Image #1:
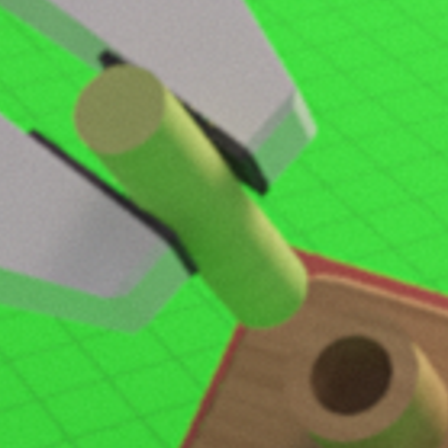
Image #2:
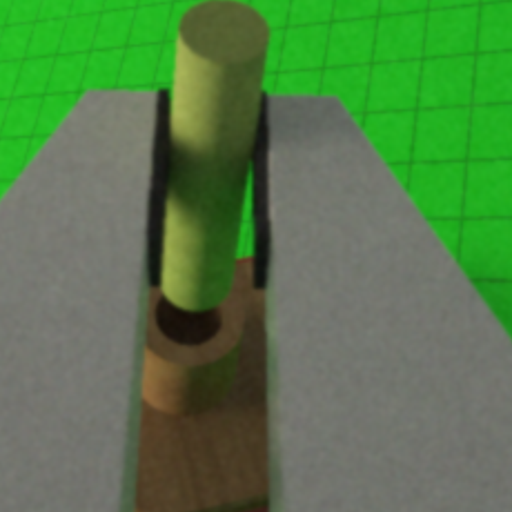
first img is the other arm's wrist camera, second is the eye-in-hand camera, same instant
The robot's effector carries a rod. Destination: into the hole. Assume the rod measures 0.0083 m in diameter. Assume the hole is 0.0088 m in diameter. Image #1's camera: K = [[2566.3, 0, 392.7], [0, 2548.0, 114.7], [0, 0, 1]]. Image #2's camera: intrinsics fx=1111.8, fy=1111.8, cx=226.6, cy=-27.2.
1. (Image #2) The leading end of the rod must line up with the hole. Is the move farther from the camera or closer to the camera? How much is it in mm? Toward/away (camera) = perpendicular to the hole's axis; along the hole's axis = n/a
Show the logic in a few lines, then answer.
Image #2: tip at (196, 278), hole at (189, 314)
Image #1: tip at (265, 288), hole at (351, 375)
Let g be the gap along the axis, d the offset away from image #2's camera, and s the offset to the right in image #2
s ≈ 0.4 mm
In image #2 it looks 4.0 mm out along the axis: 0.52 g + 0.85 d = 4.0
In image #1 it looks 11.7 mm out along the axis: 0.45 g - 0.88 d - 0.16 s = 11.7
Solving: g = 16.1 mm, d = -5.1 mm
So: 5.1 mm farther
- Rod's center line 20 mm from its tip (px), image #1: (197, 204)
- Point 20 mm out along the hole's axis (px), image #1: (292, 301)
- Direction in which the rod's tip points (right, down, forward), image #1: [0.26, 0.44, 0.86]
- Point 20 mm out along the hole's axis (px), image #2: (199, 219)
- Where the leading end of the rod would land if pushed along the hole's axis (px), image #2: (188, 351)
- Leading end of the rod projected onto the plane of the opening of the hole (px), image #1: (314, 348)

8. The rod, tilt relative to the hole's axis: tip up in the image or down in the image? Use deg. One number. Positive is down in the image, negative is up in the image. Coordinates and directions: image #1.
0
